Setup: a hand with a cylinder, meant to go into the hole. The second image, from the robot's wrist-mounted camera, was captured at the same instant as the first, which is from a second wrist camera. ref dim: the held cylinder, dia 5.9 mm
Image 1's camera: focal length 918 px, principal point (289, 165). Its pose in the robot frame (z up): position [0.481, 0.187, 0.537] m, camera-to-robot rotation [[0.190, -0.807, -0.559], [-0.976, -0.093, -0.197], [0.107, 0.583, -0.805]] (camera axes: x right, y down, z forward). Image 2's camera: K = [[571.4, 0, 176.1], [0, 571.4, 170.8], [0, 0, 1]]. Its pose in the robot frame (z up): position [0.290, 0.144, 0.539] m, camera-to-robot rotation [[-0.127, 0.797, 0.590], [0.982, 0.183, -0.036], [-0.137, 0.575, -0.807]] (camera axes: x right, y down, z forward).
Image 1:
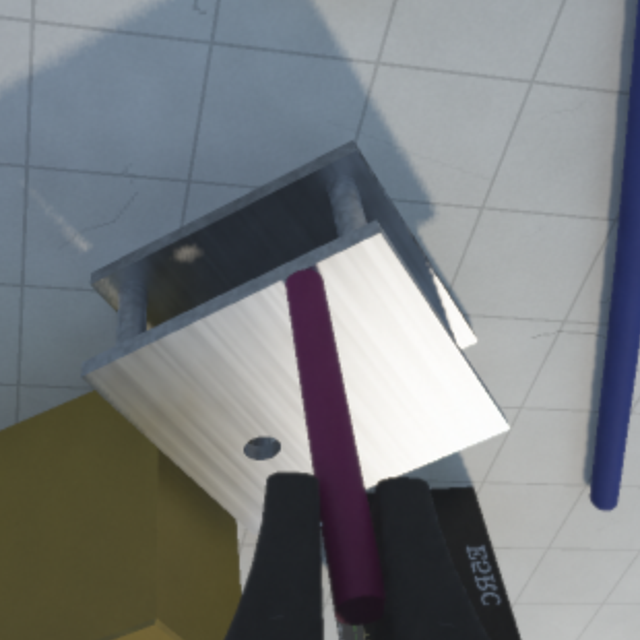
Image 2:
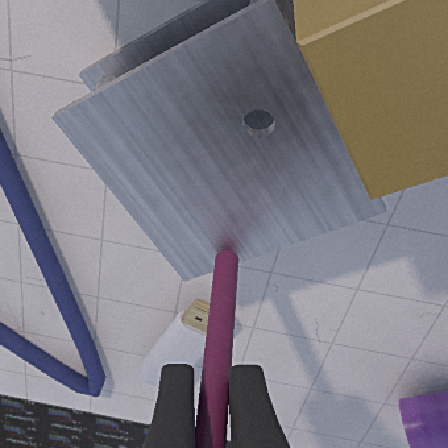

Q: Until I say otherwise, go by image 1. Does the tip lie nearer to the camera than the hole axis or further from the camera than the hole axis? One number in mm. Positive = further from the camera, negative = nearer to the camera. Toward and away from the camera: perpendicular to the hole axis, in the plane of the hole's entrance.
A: -38.1
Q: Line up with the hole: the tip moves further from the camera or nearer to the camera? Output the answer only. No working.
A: Further
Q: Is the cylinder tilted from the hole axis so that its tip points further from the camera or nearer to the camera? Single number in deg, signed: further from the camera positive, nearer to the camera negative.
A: 0
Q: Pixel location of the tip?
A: (304, 283)
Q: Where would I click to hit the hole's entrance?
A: (262, 448)
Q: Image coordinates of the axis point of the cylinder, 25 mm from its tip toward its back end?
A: (327, 416)
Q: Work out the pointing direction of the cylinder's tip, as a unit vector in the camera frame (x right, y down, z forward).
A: [-0.11, -0.58, 0.81]
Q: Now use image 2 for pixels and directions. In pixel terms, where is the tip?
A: (227, 259)
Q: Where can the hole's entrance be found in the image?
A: (258, 123)
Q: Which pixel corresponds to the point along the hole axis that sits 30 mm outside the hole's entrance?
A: (255, 216)
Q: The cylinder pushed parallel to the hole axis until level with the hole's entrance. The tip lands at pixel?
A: (227, 258)
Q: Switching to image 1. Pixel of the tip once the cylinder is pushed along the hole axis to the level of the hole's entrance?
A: (304, 283)
